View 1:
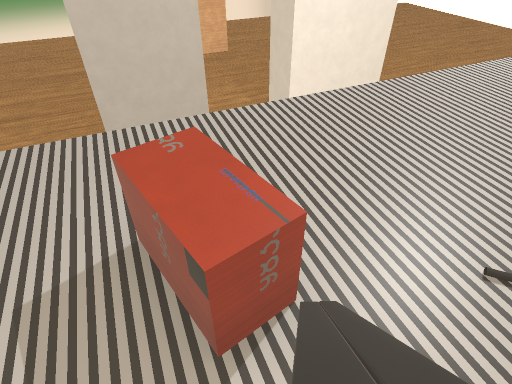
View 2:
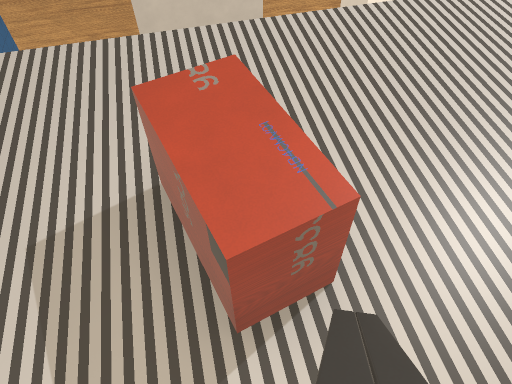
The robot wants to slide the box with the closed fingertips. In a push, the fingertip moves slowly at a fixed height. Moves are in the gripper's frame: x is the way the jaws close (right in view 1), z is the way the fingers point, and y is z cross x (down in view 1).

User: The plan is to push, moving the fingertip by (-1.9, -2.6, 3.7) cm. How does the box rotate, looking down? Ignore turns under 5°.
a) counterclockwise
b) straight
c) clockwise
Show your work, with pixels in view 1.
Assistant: The push goes from (317, 320) to (260, 230).
In view 1, it goes mostly up.
The center of mass is at (205, 228). Projected to the push's height, it's at (201, 205).
The push's line passes right of the center of mass.
Pushing up, right of the center of mass, turns it counterclockwise.
Answer: a
